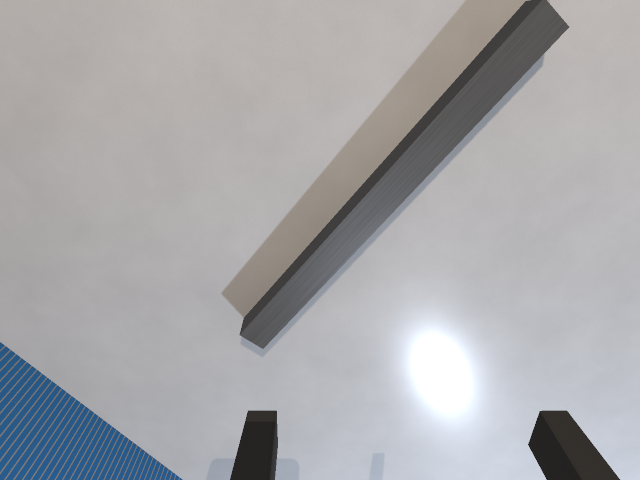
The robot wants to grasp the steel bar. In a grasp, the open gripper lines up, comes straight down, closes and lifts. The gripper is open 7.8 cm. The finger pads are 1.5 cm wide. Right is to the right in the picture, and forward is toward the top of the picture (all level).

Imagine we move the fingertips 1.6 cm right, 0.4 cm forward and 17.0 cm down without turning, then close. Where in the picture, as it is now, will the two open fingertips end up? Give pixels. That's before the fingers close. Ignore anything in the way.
[321, 208] and [436, 210]

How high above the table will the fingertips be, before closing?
0.7 cm

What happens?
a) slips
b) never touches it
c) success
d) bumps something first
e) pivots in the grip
e

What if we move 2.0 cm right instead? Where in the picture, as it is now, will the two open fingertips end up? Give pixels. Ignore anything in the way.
[345, 427] and [599, 427]

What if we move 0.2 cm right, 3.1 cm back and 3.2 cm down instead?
[291, 413] and [482, 413]

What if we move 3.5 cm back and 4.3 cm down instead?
[289, 400] and [469, 401]

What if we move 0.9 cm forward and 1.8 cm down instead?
[280, 363] and [514, 364]

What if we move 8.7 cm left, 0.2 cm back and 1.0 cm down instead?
[9, 408] and [251, 409]

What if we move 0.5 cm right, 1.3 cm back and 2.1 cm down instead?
[298, 403] and [512, 403]
